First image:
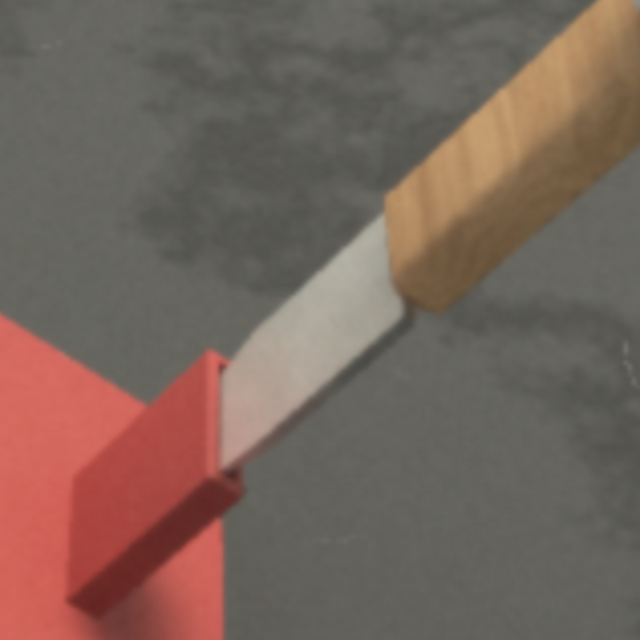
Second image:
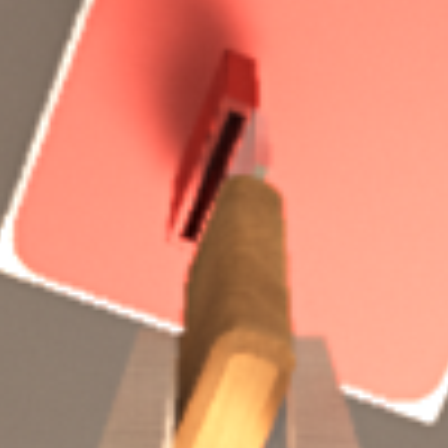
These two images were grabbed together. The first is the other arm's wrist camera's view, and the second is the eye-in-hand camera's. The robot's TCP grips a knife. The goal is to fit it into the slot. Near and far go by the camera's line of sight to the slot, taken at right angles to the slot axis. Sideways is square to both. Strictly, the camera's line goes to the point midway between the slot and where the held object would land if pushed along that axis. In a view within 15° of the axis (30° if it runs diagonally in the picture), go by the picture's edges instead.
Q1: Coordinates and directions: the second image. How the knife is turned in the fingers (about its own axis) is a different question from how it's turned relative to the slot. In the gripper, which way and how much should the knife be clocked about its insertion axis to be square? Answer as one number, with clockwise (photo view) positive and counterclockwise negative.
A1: -20.1°
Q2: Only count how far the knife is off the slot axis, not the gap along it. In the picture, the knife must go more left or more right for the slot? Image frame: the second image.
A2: More left
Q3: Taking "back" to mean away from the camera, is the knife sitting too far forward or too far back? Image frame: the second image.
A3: too far forward
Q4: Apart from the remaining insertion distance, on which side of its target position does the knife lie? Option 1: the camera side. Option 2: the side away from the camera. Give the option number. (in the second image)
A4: 1
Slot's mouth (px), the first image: (227, 420)
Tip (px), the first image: (224, 423)
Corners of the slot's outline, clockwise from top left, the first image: (218, 360), (234, 371), (236, 482), (220, 472)
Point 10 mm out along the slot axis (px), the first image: (274, 378)
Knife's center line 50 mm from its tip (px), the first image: (488, 188)
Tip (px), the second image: (235, 163)
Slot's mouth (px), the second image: (212, 177)
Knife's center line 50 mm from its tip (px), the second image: (234, 274)
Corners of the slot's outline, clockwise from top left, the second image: (229, 109), (247, 116), (195, 244), (178, 238)
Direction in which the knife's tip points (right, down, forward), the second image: [-0.03, -0.39, 0.92]
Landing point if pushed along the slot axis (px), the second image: (235, 160)
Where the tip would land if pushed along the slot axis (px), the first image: (214, 432)
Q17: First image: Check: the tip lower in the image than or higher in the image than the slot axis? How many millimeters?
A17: 0.0 mm
